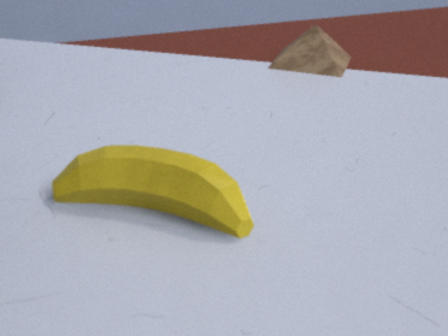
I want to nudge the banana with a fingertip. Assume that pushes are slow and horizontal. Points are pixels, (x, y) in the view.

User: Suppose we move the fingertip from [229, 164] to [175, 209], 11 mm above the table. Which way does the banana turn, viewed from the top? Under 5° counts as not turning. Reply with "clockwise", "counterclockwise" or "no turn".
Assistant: clockwise
